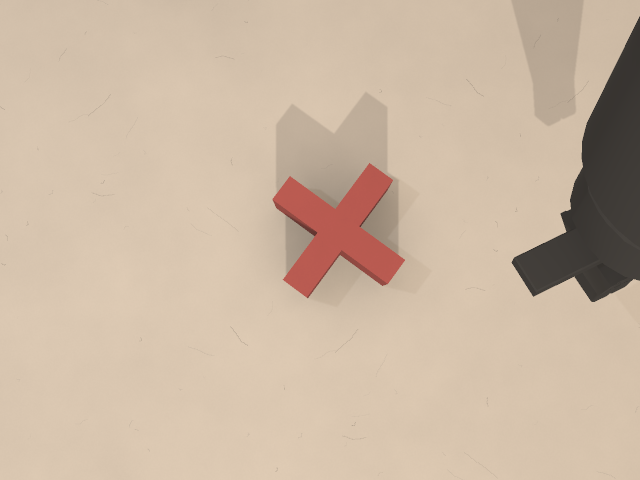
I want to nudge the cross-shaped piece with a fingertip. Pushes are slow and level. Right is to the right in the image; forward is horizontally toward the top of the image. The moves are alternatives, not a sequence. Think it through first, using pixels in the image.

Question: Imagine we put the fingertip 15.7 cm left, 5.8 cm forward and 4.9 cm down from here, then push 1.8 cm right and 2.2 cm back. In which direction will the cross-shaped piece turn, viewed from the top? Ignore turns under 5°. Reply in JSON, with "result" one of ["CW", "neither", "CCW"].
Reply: Center of mass: (337, 232)
Path: (260, 175) to (294, 216)
Looking along the push, its line passes 1.2 cm right of the center of mass.
Pushing on the right turns it counterclockwise.
Answer: {"result": "CCW"}

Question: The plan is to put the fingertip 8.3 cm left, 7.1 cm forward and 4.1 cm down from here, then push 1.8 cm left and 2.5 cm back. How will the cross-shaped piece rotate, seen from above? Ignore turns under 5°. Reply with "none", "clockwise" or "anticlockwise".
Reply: Center of mass: (337, 232)
Path: (399, 149) to (365, 195)
The line of the push goes through the center of mass.
That leaves almost no lever to turn it.
Answer: none

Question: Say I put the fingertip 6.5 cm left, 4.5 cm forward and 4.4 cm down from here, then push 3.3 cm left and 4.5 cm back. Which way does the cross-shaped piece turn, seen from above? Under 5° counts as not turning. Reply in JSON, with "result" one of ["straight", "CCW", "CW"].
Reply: Center of mass: (337, 232)
Path: (433, 197) to (372, 281)
Looking along the push, its line passes 3.0 cm left of the center of mass.
Pushing on the left turns it clockwise.
Answer: {"result": "CW"}

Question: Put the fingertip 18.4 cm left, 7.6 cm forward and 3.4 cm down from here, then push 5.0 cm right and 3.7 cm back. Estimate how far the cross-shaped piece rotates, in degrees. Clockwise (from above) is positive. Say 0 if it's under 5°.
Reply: Center of mass: (337, 232)
Path: (206, 135) to (303, 205)
The line of the push goes through the center of mass.
That leaves almost no lever to turn it.
Answer: 0
